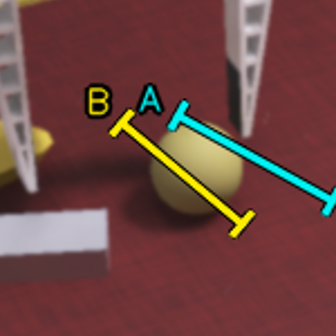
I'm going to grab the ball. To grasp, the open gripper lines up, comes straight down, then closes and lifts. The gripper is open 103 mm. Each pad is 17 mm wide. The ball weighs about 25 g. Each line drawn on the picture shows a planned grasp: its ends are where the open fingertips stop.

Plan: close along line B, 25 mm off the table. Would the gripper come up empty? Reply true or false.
false
